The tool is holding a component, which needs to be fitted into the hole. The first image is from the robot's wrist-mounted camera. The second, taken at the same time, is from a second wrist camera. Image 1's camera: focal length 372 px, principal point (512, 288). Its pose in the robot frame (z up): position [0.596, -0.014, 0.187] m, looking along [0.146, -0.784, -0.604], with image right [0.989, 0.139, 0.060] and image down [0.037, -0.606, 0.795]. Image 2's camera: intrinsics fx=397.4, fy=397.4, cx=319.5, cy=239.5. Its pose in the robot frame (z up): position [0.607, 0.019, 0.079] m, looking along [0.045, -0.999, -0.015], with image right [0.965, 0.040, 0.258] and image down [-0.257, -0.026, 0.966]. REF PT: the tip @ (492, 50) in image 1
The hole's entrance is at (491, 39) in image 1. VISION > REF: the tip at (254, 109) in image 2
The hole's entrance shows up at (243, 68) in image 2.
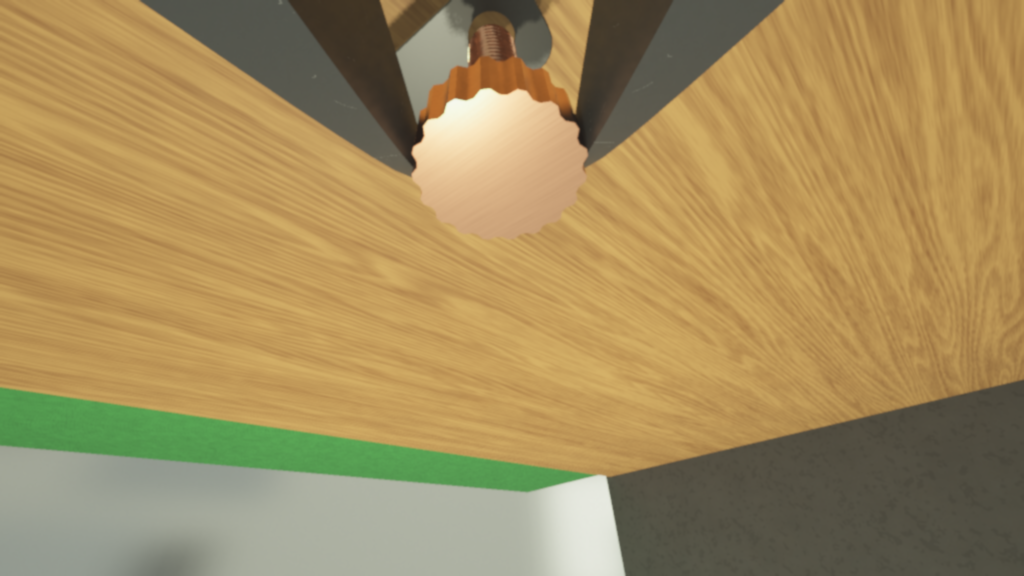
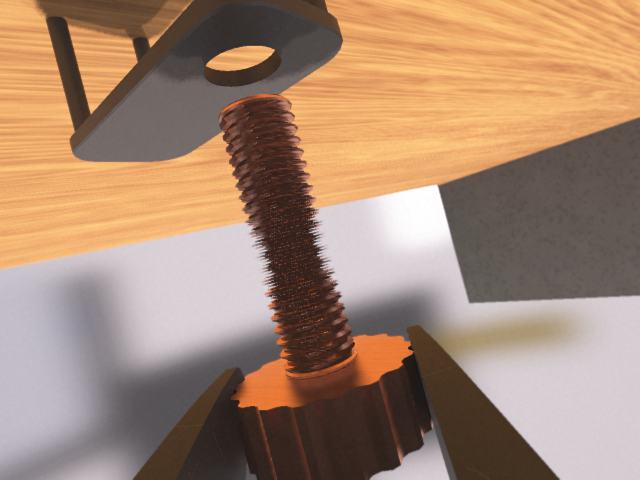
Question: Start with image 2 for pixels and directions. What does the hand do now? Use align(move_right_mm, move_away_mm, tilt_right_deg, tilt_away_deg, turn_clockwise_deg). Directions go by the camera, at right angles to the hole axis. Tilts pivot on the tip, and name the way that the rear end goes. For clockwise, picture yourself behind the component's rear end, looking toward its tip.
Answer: align(0.0, 0.0, 0, 0, 0)
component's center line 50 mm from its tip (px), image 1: (497, 130)
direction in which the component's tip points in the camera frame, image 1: [-0.06, -0.79, 0.61]
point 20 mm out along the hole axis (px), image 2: (267, 159)
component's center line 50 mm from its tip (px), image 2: (315, 340)
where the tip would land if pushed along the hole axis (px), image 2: (243, 67)
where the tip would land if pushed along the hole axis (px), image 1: (491, 39)

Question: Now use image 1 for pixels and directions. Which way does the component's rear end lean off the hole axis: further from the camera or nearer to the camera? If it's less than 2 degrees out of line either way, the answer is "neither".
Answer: neither
